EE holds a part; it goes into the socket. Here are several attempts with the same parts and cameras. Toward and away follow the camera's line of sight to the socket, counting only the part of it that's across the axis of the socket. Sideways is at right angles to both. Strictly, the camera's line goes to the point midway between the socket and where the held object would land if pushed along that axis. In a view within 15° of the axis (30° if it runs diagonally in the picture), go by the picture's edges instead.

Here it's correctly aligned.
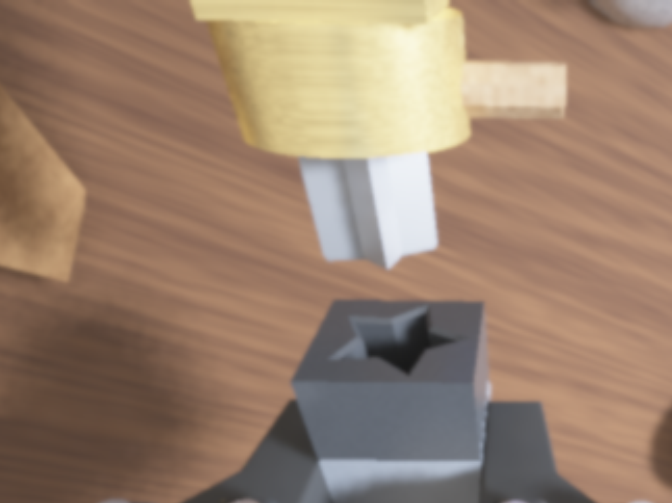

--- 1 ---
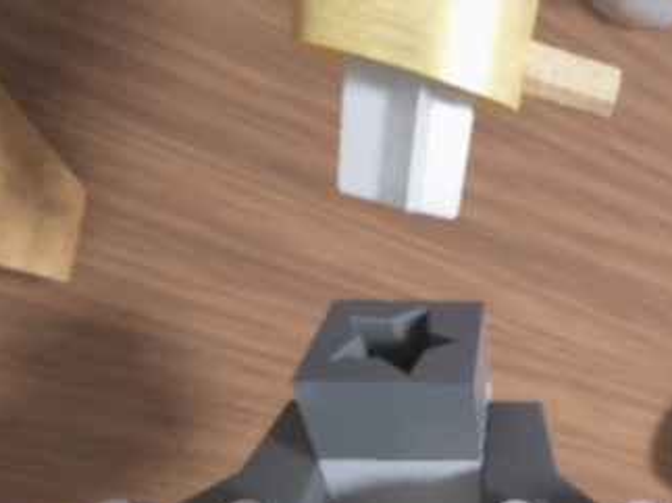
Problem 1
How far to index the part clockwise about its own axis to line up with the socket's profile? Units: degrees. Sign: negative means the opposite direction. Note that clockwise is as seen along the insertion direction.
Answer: 0.5
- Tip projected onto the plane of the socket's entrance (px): [417, 334]

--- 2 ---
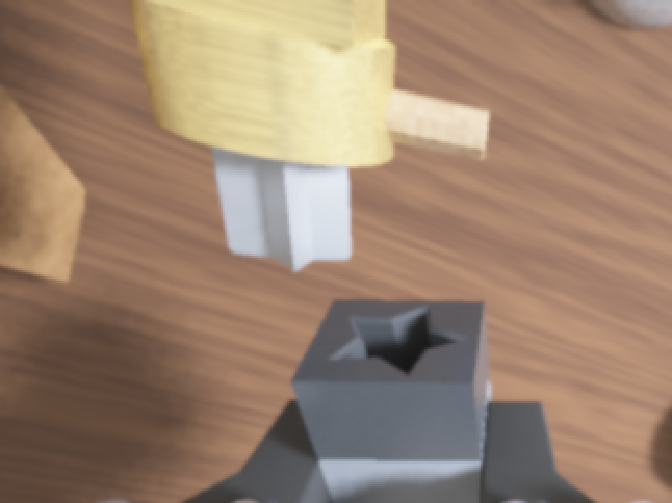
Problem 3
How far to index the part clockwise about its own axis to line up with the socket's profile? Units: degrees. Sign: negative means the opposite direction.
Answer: 1.1
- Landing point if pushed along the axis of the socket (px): [318, 336]

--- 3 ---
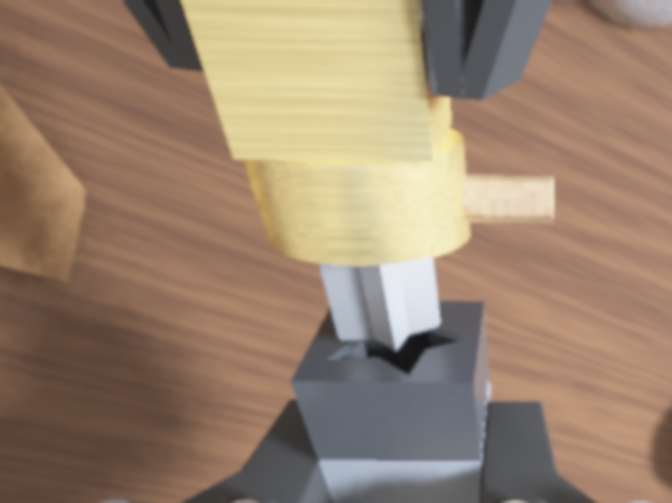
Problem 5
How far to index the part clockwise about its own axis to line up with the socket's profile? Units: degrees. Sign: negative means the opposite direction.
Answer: 0.0
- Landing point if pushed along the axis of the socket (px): [391, 337]

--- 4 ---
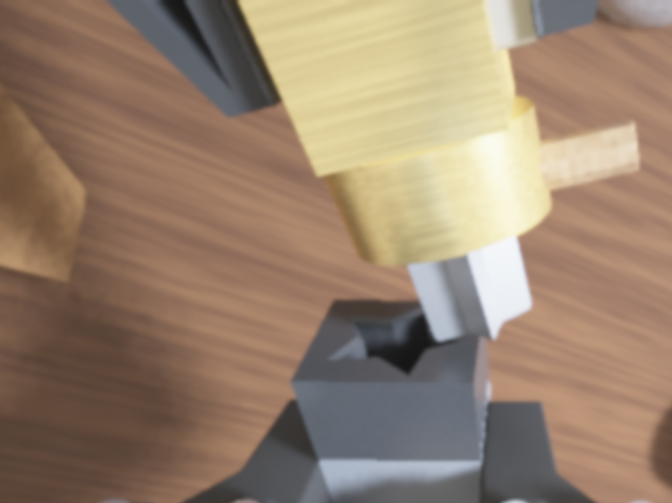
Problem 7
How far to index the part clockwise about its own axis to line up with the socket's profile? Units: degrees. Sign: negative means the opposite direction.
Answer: 0.0
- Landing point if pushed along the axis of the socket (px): [482, 340]

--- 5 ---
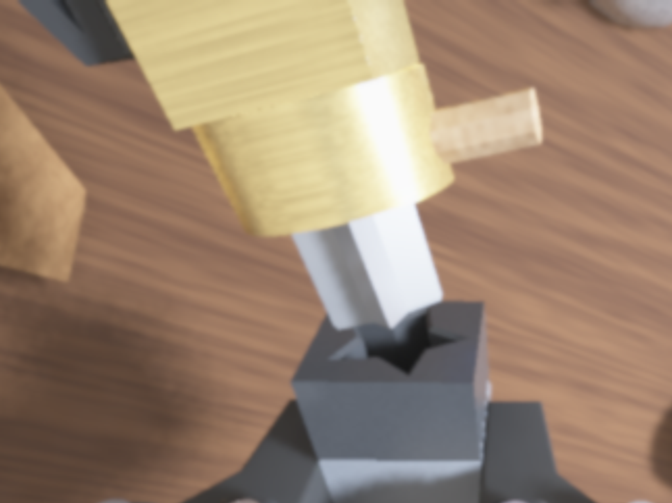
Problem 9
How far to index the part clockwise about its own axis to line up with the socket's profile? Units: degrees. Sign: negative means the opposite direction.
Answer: -4.3
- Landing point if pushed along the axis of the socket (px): [398, 357]

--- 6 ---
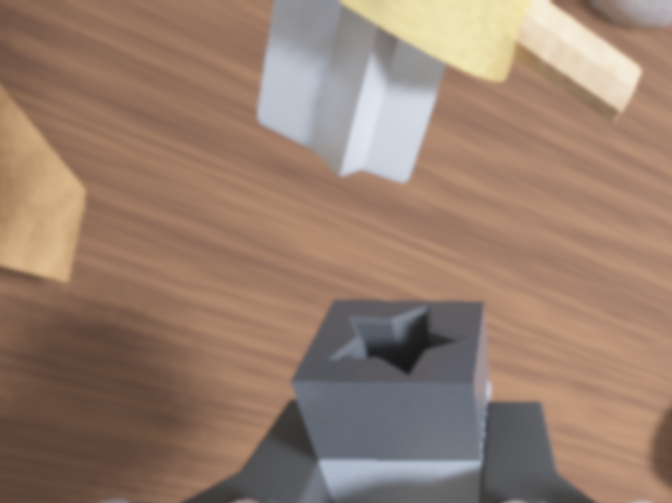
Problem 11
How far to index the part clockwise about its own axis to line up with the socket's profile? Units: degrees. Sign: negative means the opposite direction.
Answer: -1.5
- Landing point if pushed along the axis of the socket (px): [385, 375]

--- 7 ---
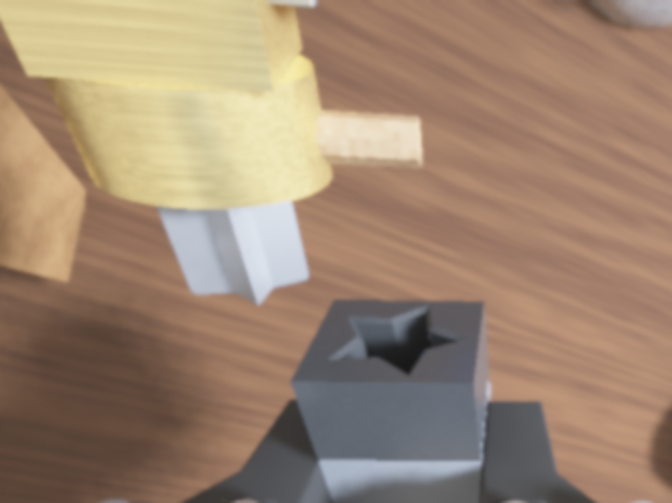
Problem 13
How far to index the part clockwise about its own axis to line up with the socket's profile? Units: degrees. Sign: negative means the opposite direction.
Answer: 6.9
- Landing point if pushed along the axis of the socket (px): [273, 340]
